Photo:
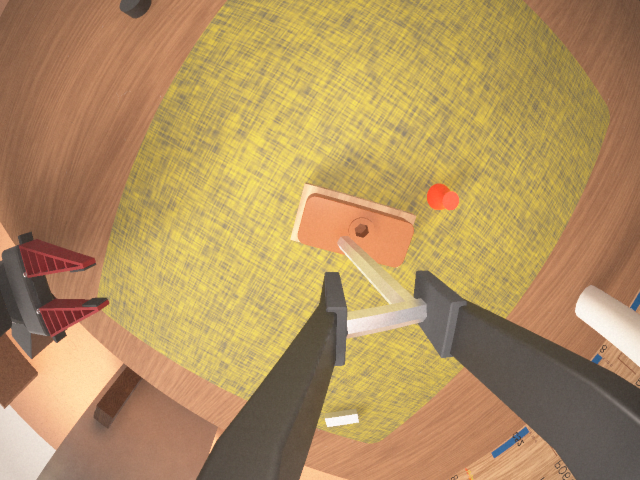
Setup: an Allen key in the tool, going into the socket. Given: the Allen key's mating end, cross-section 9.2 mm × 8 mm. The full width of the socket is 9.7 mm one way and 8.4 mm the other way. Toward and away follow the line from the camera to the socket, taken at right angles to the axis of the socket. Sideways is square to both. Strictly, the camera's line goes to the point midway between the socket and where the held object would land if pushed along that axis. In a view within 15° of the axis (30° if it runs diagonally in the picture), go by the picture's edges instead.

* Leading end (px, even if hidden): (343, 241)
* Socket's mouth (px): (361, 230)
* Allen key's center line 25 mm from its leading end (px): (359, 257)
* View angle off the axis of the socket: 16°
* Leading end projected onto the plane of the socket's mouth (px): (342, 238)

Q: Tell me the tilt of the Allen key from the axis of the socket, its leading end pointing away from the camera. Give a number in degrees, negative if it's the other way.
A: -10

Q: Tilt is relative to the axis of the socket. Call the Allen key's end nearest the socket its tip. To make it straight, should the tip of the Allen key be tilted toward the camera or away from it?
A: The tip should be tilted 10° away from the camera.

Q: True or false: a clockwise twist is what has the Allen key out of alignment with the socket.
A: False

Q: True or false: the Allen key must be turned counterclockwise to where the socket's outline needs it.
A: False

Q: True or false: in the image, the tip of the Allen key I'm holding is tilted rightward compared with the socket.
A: False

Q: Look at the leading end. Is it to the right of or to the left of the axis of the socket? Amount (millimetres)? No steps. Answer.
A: 13.0 mm left

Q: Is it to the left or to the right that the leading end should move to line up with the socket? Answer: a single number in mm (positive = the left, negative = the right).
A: -13.0
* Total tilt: 15°
